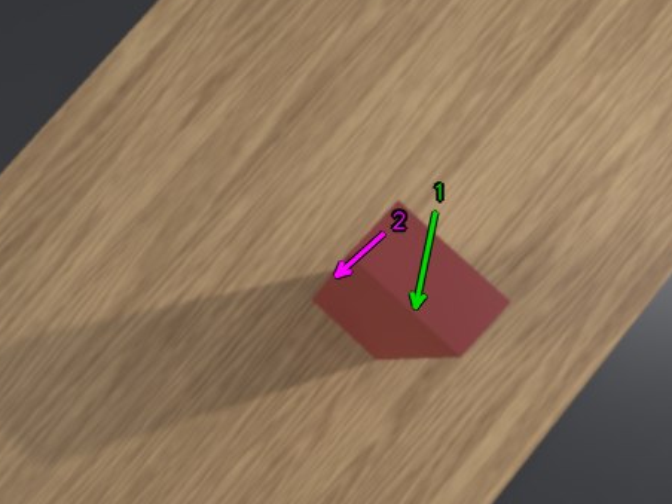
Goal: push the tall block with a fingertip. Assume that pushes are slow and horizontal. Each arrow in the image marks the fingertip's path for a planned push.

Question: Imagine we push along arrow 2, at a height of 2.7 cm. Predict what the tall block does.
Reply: It slides, and turns counterclockwise by about 30° (seen from above).
